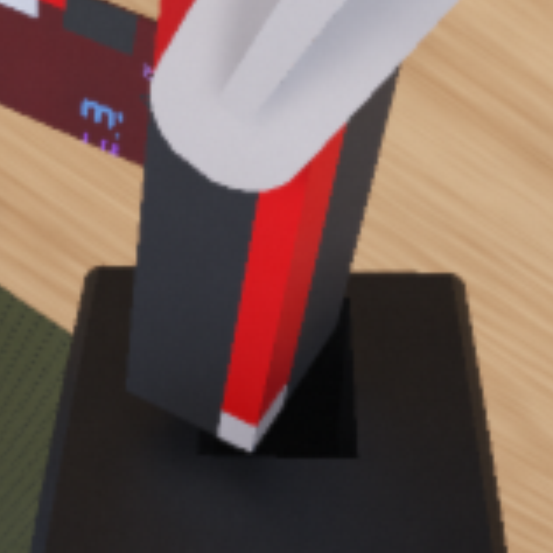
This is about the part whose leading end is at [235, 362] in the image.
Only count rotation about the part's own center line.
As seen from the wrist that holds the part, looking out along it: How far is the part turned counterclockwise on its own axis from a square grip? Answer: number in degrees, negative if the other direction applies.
-1.9
